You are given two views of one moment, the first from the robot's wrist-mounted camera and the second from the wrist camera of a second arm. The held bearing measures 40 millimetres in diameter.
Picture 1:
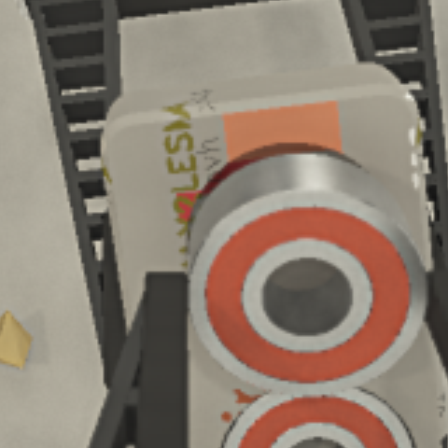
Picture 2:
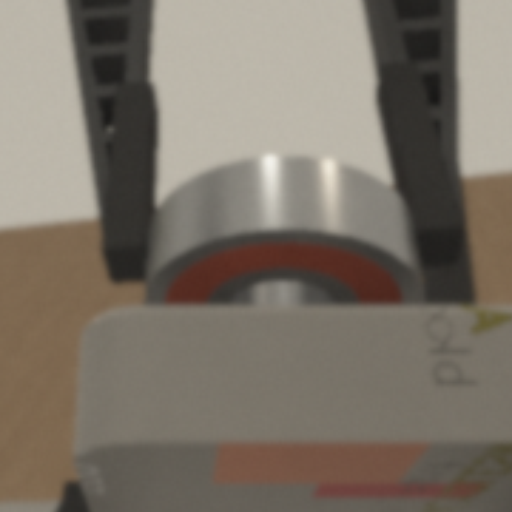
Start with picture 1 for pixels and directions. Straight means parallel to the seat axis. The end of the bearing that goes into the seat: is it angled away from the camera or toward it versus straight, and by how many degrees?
Toward the camera, 4.9°
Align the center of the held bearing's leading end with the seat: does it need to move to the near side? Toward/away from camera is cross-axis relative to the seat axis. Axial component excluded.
no
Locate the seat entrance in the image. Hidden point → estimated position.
[291, 242]
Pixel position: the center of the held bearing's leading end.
[299, 254]
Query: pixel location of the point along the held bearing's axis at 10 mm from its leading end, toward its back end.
[305, 288]
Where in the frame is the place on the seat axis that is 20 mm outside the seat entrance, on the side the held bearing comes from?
[306, 299]
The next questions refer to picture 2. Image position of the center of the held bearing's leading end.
[281, 309]
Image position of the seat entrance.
[288, 389]
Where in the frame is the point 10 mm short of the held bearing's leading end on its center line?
[279, 251]
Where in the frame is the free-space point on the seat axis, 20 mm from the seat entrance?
[278, 262]
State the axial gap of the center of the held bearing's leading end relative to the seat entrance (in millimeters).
10.7
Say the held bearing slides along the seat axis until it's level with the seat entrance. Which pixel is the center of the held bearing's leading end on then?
[287, 380]
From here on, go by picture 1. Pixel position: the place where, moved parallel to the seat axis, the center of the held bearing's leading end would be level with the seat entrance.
[291, 226]
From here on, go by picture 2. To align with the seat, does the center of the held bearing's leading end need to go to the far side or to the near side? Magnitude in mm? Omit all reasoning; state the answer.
3.3 mm to the far side
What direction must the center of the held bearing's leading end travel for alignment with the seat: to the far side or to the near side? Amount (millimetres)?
3.3 mm to the far side
